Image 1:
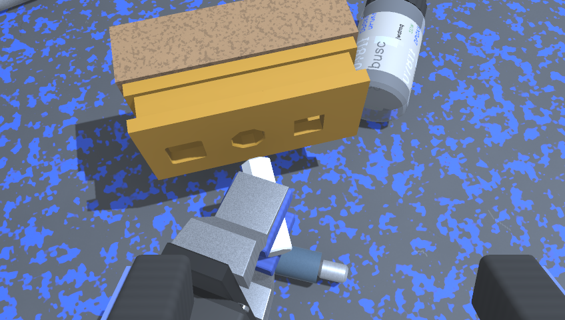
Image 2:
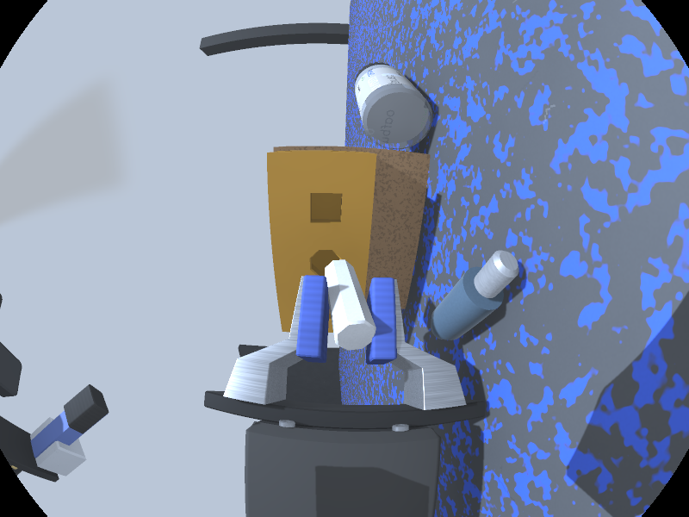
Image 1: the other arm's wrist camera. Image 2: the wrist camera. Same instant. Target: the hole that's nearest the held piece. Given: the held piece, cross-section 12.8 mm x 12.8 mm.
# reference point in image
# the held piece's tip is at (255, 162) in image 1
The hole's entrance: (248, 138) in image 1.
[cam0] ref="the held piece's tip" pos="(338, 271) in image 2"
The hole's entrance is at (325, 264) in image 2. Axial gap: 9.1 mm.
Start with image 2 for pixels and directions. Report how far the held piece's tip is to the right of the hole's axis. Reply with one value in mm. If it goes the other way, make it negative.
6.0
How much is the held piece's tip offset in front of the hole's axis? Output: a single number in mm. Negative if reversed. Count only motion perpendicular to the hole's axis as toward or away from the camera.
0.5
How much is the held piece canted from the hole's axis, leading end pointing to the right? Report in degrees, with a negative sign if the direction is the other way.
-5
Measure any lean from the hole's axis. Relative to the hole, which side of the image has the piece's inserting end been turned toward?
Left
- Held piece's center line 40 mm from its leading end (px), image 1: (276, 249)
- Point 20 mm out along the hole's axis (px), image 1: (258, 179)
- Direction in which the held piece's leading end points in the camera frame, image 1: [-0.24, -0.91, 0.34]
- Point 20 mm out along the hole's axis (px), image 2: (325, 286)
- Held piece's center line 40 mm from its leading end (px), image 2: (355, 334)
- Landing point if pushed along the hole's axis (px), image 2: (337, 262)
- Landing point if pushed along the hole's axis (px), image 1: (251, 144)
